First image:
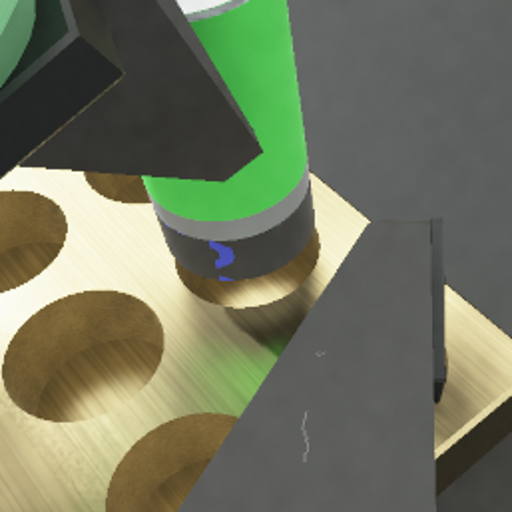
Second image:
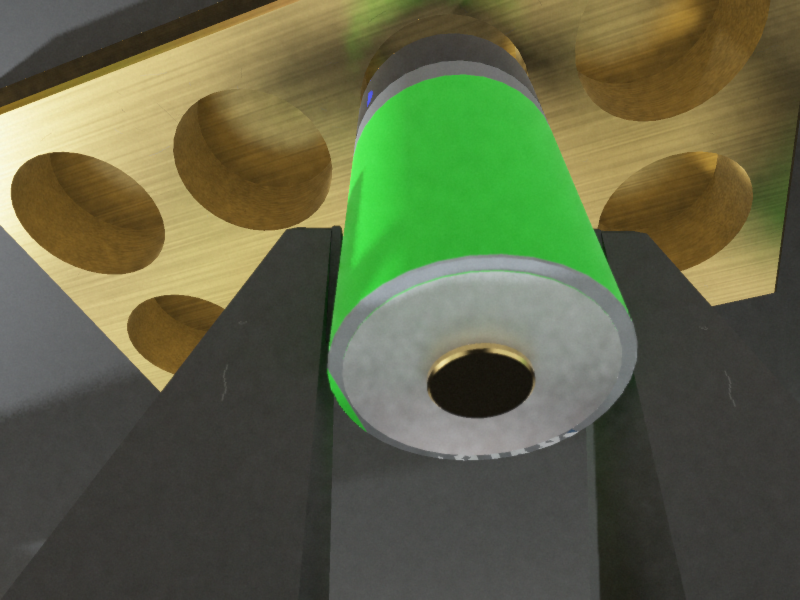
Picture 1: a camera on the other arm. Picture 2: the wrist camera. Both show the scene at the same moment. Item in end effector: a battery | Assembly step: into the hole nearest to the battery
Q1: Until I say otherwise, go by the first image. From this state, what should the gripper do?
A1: It's lined up and straight, so push it straight in.

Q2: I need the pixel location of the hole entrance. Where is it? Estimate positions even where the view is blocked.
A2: (247, 249)

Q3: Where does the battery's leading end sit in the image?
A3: (240, 223)

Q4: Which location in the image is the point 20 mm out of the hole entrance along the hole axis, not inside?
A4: (232, 186)

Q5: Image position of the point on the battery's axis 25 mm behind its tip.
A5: (219, 136)

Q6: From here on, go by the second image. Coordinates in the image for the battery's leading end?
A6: (447, 125)

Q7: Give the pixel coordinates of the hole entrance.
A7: (444, 105)

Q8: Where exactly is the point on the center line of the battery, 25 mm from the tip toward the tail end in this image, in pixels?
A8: (456, 198)

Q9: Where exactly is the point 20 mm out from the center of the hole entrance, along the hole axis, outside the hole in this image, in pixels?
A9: (450, 154)

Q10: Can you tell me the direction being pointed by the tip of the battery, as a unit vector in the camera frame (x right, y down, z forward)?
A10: [0.01, -0.67, 0.74]

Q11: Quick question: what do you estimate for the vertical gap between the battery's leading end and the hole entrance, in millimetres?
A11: 8.7 mm

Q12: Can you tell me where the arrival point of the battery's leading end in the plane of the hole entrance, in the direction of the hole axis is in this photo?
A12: (444, 106)

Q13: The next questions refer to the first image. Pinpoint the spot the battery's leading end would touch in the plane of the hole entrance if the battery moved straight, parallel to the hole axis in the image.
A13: (246, 249)
